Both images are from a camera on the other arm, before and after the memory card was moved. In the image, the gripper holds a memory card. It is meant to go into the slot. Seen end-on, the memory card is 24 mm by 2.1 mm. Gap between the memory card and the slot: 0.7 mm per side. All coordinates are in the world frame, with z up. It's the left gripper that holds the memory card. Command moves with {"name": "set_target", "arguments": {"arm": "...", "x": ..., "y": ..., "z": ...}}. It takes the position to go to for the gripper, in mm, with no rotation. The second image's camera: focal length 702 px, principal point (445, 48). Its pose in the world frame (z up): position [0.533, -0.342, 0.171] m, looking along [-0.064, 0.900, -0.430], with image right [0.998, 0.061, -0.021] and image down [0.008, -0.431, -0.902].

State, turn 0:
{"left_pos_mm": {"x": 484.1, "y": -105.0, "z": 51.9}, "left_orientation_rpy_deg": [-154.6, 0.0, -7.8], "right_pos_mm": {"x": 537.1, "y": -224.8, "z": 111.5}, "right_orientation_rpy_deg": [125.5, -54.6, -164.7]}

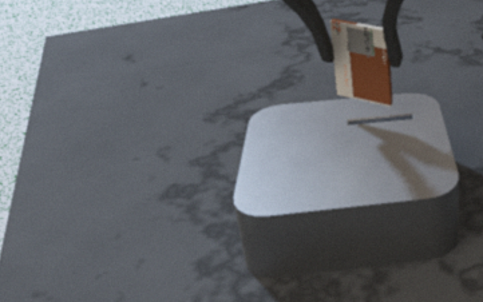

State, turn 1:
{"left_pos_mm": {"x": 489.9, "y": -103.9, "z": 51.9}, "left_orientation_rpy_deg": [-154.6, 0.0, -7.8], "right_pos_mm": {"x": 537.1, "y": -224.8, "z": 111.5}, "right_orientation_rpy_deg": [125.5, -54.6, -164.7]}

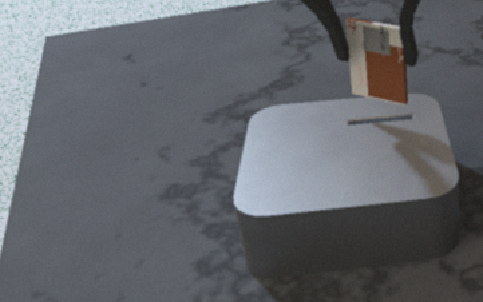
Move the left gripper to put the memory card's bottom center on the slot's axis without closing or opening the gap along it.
{"name": "set_target", "arguments": {"arm": "left", "x": 489.7, "y": -103.6, "z": 51.9}}
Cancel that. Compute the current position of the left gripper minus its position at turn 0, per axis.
{"x": 5.8, "y": 1.1, "z": 0.0}
